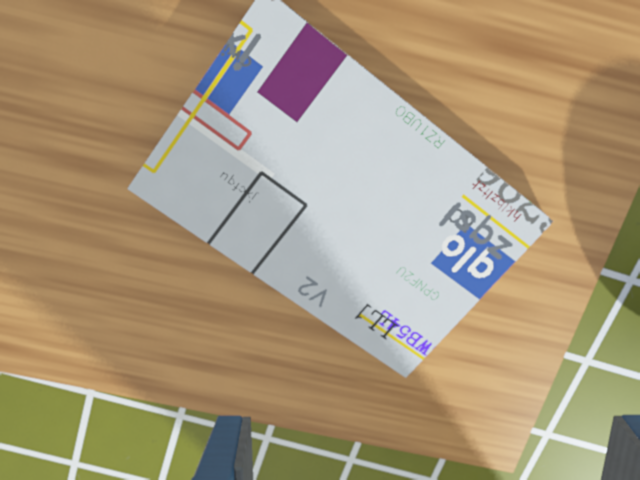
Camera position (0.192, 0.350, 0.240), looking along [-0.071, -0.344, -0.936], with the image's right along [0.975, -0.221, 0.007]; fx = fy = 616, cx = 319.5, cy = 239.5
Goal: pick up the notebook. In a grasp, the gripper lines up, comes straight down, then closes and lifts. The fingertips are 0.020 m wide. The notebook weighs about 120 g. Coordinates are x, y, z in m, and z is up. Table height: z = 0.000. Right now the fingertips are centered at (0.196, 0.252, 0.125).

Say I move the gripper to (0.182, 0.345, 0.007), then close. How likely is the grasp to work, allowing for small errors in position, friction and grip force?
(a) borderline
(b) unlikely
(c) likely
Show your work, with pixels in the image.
Open fingertips: (177, 29) and (403, 29)
Their height above the table: 0.007 m
Way in: clear.
The fingers overlap it by 0.005 m from their tips.
They meet a corner or a slope.
That's too steep for friction to hold.
Answer: b

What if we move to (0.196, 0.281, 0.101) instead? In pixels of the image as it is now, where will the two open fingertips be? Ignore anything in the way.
(231, 294) and (556, 294)

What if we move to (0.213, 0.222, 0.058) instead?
(341, 378) and (574, 378)

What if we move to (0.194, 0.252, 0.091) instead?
(255, 371) and (543, 371)

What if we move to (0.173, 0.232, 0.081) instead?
(208, 421) and (469, 420)
